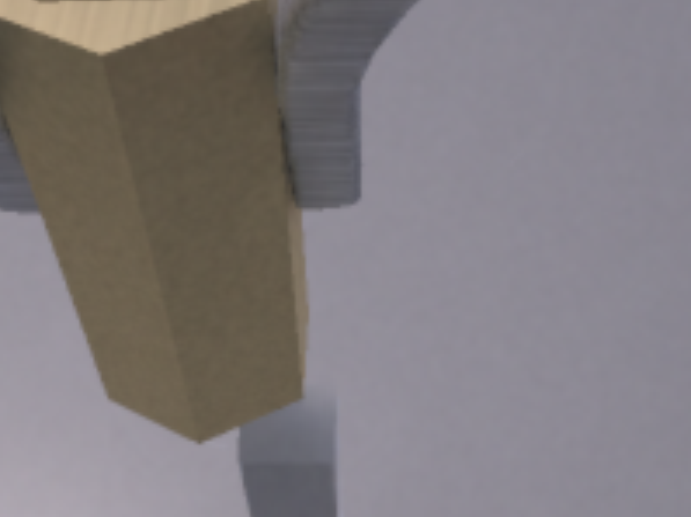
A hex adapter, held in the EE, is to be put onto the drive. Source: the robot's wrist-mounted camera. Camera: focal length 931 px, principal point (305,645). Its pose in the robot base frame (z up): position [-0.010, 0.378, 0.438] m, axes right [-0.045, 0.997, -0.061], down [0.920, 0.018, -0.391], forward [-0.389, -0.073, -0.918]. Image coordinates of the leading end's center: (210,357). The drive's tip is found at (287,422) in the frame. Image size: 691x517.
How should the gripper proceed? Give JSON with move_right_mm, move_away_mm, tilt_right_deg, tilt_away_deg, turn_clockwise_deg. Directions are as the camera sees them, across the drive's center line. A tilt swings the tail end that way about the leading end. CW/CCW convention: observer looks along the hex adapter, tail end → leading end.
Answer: {"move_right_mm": 8.1, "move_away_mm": -1.5, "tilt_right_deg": -1, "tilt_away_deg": -3, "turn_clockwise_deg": 0}
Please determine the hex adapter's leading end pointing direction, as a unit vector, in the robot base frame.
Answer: [0.06, 0.00, -1.00]
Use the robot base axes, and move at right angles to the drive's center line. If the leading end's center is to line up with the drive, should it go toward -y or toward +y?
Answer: +y
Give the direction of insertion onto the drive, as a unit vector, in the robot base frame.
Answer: [0.00, 0.00, -1.00]
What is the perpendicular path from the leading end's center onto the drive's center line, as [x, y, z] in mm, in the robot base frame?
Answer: [-0.2, 8.2, 0.0]
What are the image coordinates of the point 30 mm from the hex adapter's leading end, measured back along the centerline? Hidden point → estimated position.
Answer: (161,118)
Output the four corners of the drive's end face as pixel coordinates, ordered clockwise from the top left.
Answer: (243,383), (337,383), (334,463), (236,463)
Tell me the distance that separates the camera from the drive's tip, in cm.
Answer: 12.6 cm
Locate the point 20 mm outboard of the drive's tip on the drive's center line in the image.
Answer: (273,313)
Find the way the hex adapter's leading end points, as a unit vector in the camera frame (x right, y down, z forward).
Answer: [0.06, 0.44, 0.89]
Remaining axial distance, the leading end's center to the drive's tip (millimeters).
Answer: 13.1 mm
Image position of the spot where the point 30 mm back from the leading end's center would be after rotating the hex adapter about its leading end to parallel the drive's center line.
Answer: (159,131)
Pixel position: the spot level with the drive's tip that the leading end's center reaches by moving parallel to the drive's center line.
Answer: (225,423)
